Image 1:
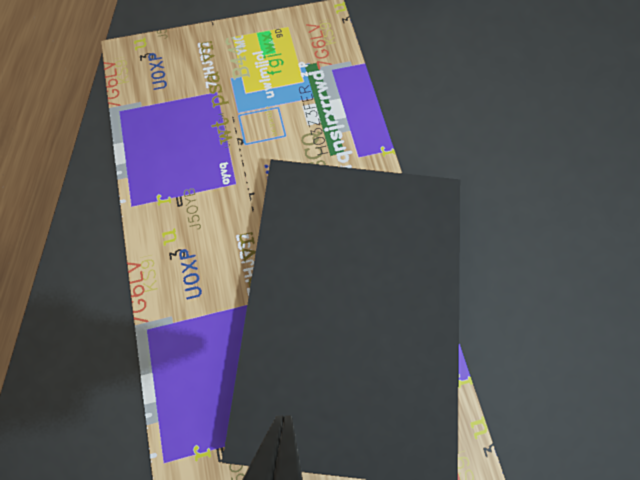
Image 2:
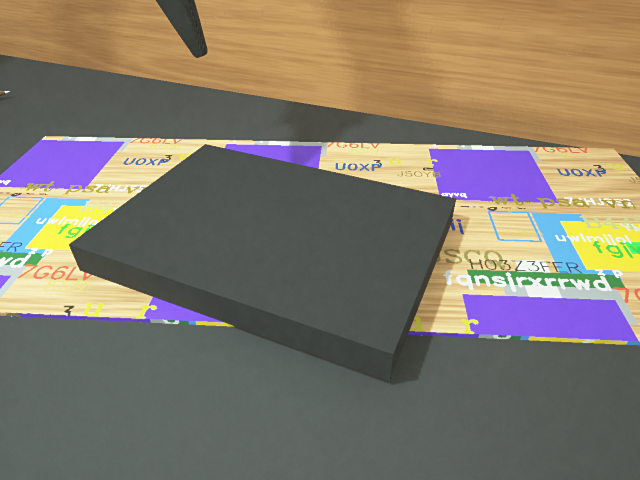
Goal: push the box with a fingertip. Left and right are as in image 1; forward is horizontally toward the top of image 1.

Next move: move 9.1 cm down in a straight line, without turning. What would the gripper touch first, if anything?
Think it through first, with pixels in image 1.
Path of the gripper's tip: (284, 421) to (293, 396)
Height above the table: 10.2 cm to 1.2 cm
After 8.2 cm, a finger hits the box at (289, 402).
Answer: The box
